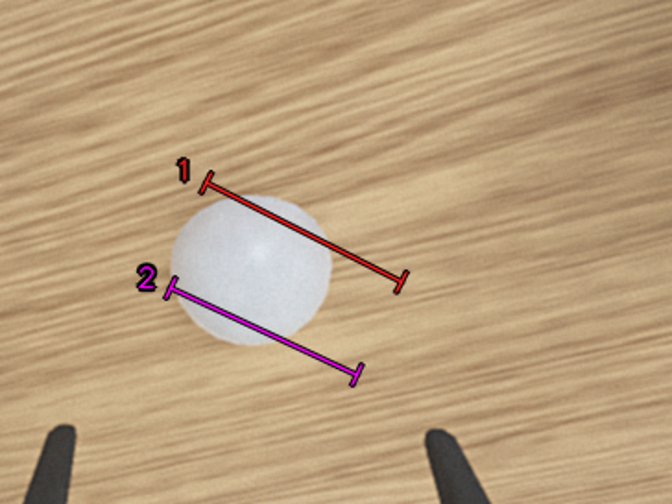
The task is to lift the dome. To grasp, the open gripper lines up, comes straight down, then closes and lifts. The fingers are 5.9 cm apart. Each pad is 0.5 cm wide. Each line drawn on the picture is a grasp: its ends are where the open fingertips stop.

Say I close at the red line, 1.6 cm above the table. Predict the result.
The fingers miss it, and close on air.
